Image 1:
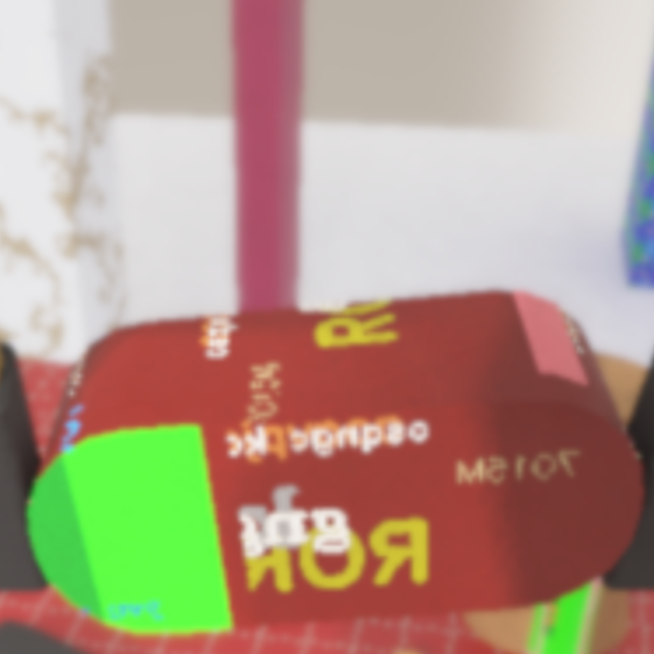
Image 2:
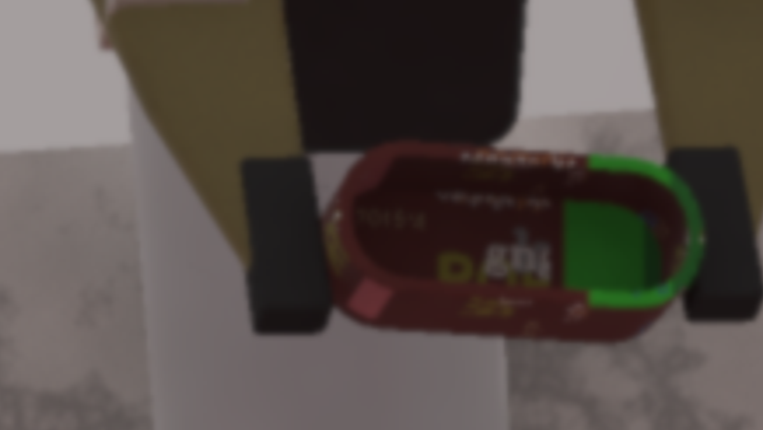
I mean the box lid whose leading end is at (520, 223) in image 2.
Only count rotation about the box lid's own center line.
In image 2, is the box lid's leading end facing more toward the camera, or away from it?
toward
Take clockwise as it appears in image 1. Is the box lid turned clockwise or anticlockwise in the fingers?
anticlockwise
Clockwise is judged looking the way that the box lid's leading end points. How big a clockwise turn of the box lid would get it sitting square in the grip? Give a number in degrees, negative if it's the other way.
+6
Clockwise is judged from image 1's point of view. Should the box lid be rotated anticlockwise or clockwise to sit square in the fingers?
clockwise
